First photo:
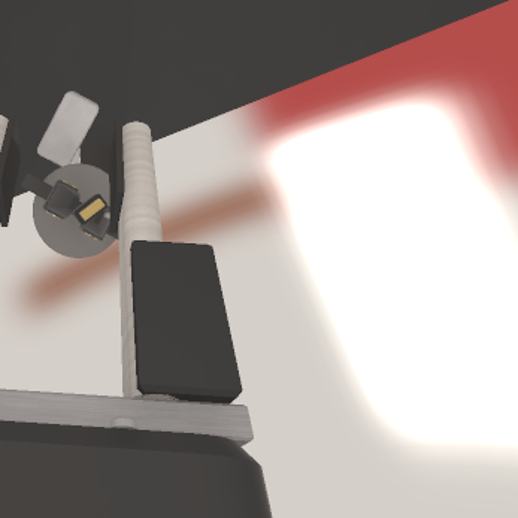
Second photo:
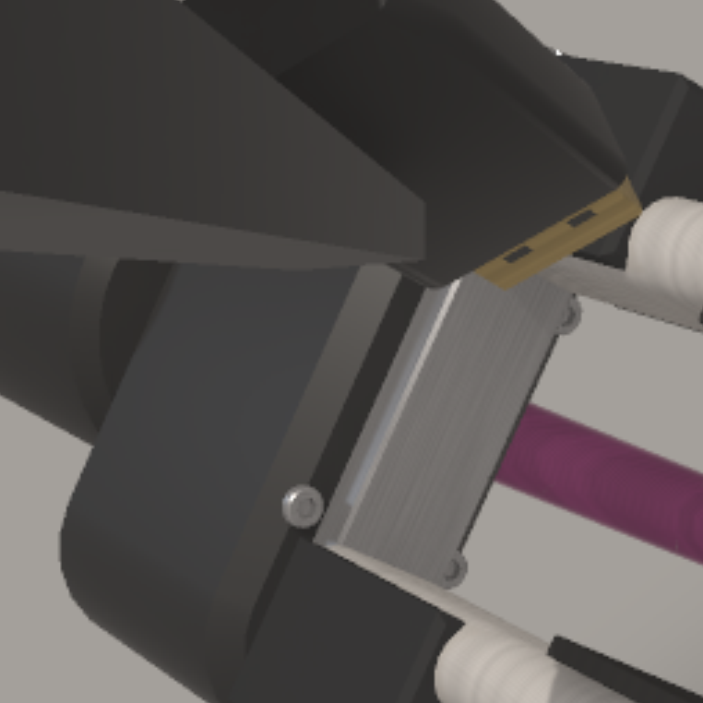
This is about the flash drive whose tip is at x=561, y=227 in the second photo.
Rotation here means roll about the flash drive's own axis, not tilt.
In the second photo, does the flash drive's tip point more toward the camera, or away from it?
away
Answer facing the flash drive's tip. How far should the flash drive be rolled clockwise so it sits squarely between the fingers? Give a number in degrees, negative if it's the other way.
-25
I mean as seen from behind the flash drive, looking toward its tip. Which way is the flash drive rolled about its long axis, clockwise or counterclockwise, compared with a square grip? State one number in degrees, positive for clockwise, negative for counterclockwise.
-25
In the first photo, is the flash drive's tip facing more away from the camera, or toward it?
toward
